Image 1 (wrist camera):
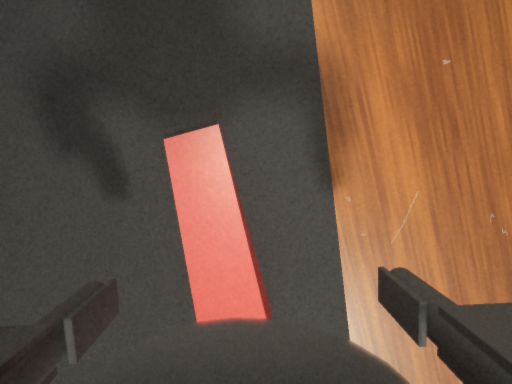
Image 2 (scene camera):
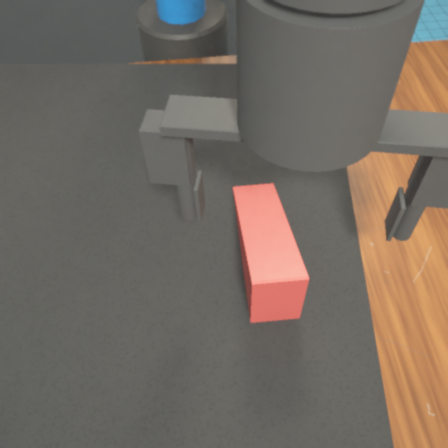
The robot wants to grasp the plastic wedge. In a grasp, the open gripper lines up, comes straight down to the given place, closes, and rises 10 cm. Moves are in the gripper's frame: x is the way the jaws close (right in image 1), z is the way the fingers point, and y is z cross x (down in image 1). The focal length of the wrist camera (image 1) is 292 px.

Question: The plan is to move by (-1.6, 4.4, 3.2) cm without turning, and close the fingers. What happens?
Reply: A finger catches its edge, and pushes it aside.

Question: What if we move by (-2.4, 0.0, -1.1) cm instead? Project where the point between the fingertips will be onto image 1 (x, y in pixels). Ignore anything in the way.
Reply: (178, 306)

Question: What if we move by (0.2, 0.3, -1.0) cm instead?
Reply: (255, 311)

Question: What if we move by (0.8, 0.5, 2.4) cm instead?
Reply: (265, 276)

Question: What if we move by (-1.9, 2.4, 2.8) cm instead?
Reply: (212, 312)

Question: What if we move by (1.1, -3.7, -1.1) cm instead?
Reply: (276, 197)

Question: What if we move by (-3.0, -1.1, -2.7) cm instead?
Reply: (143, 298)

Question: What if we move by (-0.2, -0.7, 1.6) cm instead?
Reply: (244, 258)
